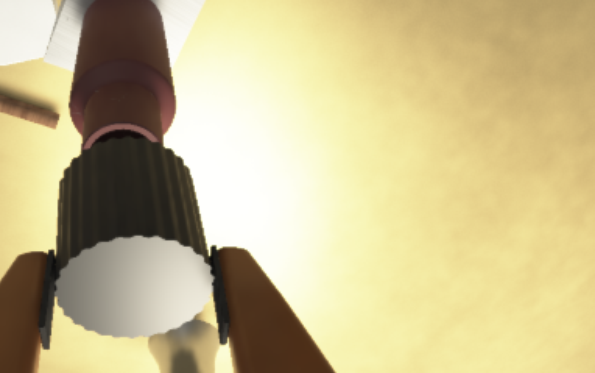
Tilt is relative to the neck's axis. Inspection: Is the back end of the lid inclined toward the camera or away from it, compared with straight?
The back end is inclined 4° away from the camera.
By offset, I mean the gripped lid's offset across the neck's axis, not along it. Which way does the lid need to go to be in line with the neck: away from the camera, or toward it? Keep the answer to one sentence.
It needs to go away from the camera.
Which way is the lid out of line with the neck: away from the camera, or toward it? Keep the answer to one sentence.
It is out of line toward the camera.
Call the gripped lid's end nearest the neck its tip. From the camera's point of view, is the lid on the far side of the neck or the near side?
The near side
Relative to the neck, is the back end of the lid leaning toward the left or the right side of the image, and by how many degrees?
Toward the right side, 3 degrees
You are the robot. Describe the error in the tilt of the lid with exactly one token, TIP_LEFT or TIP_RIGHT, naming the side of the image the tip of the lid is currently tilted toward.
TIP_LEFT
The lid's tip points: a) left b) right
a
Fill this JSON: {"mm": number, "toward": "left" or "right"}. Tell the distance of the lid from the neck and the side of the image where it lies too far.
{"mm": 0.7, "toward": "right"}
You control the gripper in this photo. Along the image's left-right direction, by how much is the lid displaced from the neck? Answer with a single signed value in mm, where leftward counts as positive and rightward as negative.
-0.7 mm
